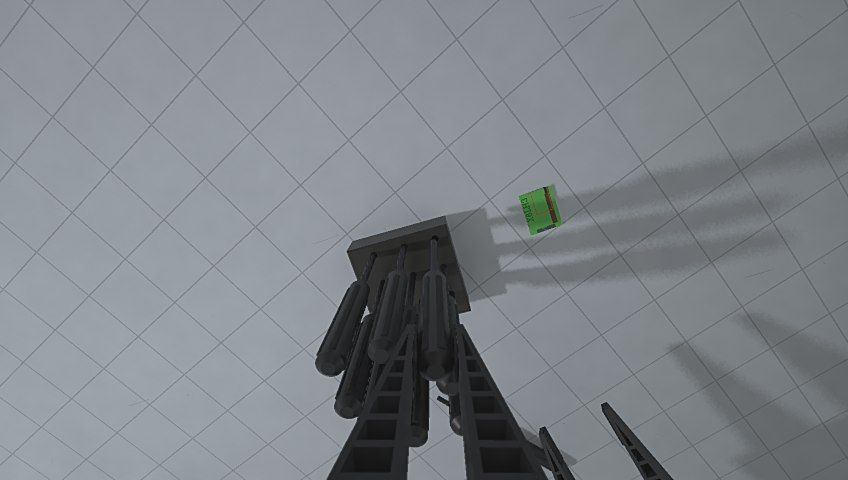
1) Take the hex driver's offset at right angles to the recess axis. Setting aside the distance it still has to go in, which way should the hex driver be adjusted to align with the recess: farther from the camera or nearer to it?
Farther
